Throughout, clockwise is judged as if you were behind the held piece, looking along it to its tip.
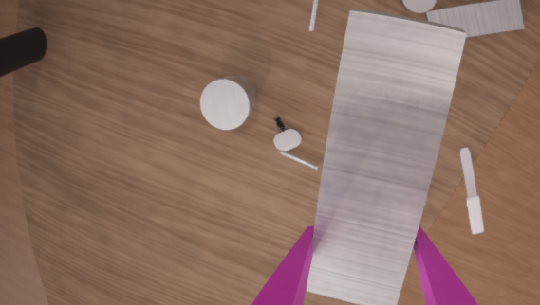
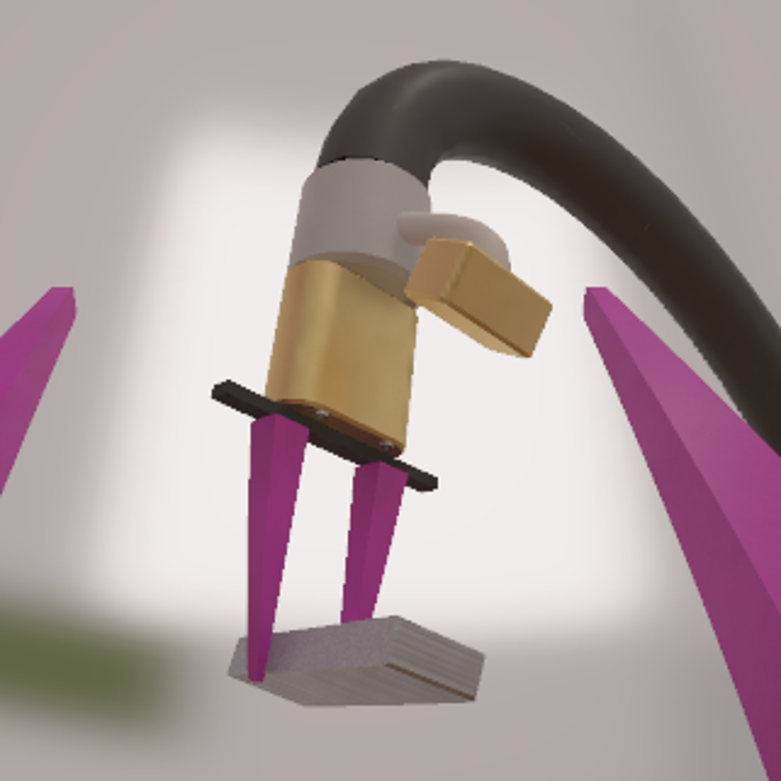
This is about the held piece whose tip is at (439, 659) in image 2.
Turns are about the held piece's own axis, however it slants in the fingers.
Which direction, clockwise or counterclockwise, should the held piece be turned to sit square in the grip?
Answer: Clockwise
